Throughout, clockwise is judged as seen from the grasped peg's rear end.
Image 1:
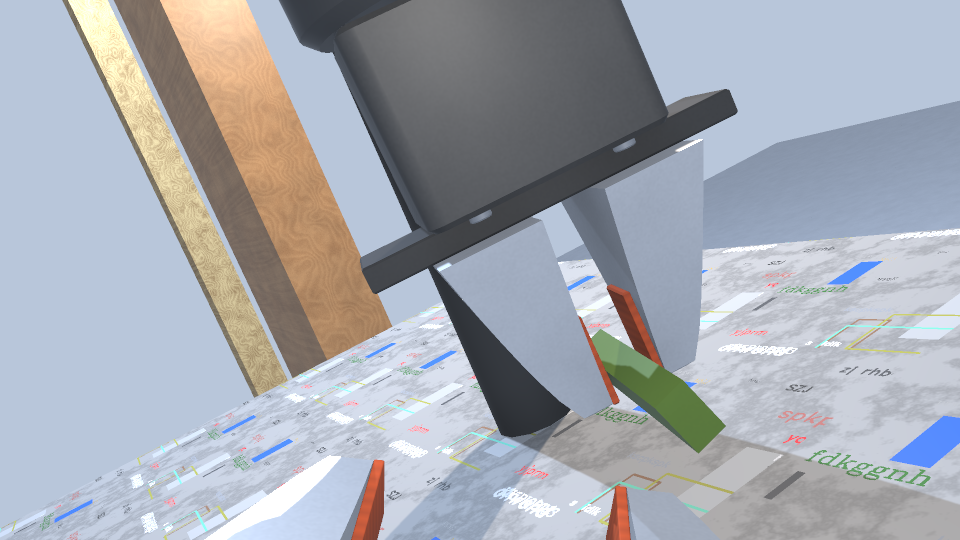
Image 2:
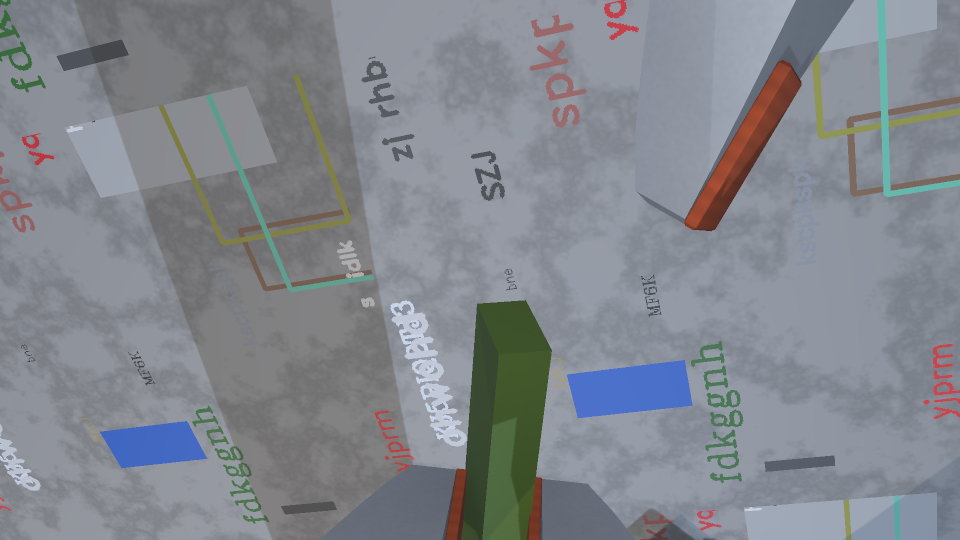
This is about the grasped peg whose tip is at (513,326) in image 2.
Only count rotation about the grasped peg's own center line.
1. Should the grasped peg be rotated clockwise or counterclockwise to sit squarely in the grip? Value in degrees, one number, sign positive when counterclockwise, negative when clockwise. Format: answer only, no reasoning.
18.3

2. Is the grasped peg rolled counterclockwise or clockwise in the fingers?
clockwise
